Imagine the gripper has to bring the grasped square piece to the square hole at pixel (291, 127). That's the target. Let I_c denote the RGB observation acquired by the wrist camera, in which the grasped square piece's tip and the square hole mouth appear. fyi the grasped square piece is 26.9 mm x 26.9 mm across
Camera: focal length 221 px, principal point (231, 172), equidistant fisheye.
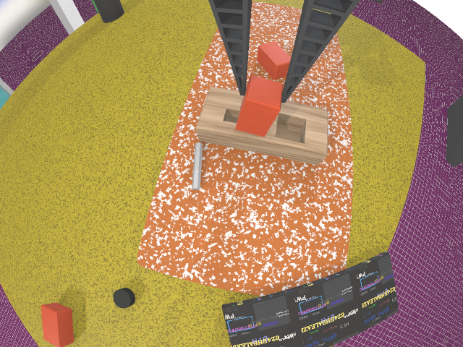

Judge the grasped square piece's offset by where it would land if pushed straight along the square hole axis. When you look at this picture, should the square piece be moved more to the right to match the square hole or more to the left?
right
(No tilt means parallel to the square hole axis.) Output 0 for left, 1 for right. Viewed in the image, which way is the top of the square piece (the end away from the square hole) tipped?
1
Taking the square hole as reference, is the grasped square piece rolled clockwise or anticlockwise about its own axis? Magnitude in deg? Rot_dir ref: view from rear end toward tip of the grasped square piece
anticlockwise, 1 degree
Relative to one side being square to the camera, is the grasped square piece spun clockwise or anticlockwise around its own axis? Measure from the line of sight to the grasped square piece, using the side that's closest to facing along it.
anticlockwise
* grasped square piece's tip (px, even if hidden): (251, 121)
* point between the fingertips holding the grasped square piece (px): (262, 96)
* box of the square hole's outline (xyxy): [275, 112, 306, 143]
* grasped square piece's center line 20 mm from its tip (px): (257, 109)
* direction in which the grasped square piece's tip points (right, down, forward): [-0.14, 0.31, 0.94]
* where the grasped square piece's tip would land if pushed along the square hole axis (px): (251, 126)
